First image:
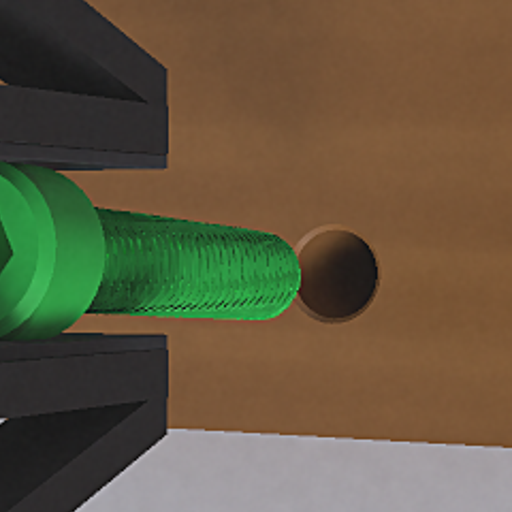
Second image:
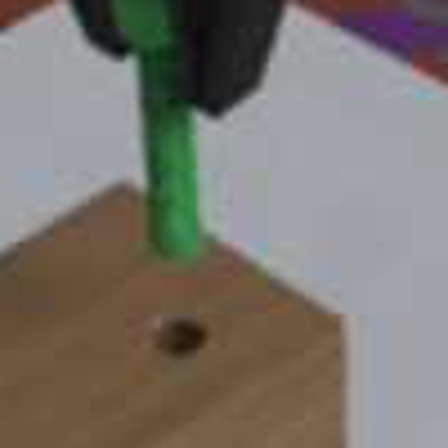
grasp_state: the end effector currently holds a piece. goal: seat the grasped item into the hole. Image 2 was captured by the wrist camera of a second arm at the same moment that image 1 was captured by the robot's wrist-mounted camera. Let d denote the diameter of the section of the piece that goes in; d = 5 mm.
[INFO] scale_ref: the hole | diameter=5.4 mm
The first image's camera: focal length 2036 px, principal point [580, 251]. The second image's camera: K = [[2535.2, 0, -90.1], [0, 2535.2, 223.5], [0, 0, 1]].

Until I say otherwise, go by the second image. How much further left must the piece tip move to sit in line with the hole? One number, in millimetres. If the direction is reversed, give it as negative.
0.6
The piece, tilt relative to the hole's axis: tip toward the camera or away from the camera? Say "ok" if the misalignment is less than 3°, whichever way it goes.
ok
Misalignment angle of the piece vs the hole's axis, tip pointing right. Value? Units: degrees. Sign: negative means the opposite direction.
0
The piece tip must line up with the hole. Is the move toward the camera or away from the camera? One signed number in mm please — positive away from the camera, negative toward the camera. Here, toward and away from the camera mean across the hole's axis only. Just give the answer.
0.2
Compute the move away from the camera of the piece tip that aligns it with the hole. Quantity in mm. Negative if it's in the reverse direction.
0.2
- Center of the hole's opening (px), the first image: [333, 273]
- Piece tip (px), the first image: [261, 275]
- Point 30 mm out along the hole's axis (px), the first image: [94, 249]
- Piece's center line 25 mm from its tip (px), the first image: [28, 254]
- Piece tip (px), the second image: [176, 244]
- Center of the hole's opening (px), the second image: [176, 335]
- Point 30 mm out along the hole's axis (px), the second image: [158, 83]
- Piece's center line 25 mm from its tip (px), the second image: [160, 24]
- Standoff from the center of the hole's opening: 11.5 mm
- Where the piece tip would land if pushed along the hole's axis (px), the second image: [182, 336]
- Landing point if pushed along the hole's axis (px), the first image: [337, 282]
